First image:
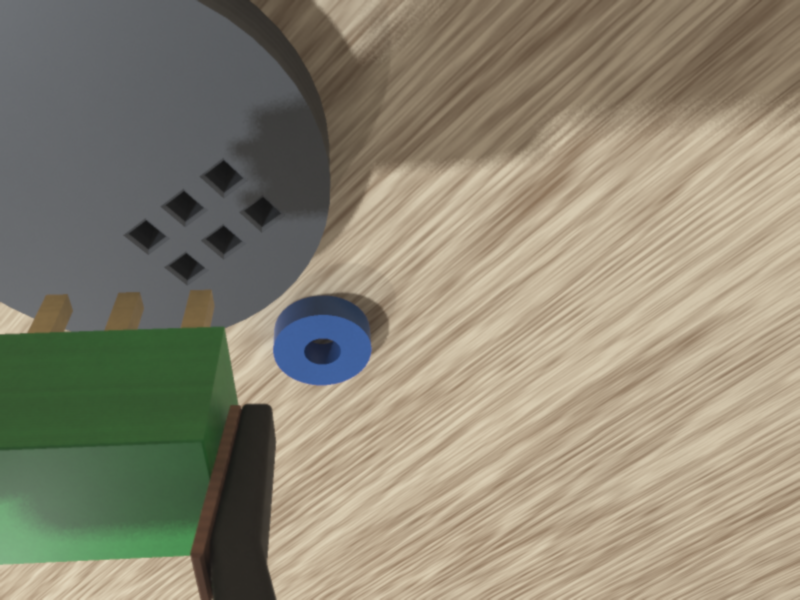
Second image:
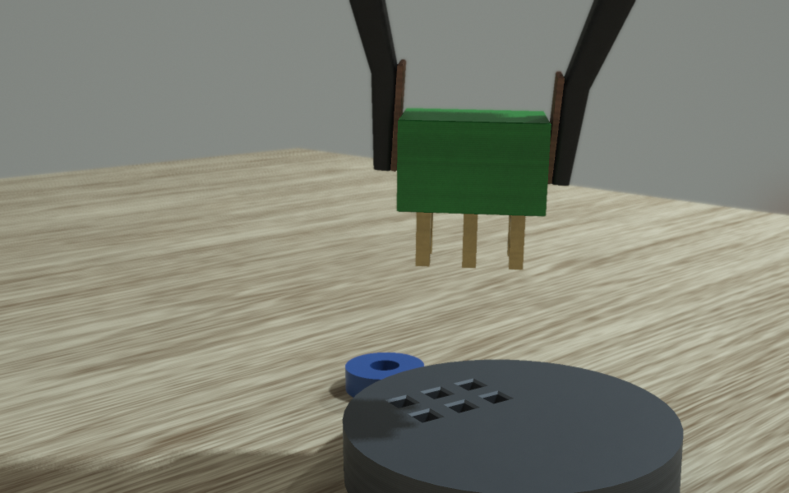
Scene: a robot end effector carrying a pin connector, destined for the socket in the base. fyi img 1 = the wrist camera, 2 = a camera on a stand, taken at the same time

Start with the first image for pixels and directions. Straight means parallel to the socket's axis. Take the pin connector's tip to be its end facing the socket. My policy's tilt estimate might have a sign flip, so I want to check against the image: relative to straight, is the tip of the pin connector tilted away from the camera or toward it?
The tip is tilted away from the camera.
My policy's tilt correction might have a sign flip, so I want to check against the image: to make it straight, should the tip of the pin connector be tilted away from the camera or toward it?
The tip should be tilted toward the camera.
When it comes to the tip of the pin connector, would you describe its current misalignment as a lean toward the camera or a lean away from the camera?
Away
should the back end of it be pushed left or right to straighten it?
right
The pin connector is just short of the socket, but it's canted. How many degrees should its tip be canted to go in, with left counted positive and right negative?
+2°
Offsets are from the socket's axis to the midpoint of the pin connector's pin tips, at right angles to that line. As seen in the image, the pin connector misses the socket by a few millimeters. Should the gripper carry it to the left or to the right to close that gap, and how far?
To the right, 8.1 mm
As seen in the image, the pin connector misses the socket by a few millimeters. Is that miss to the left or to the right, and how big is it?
To the left, 8.1 mm
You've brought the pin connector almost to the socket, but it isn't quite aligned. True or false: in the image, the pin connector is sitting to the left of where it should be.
True
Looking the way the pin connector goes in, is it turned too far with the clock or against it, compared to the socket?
With it
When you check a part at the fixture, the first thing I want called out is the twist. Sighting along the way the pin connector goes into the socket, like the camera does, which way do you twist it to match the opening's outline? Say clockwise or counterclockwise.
counterclockwise
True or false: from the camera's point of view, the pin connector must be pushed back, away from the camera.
True
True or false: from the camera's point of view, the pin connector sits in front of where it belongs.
True
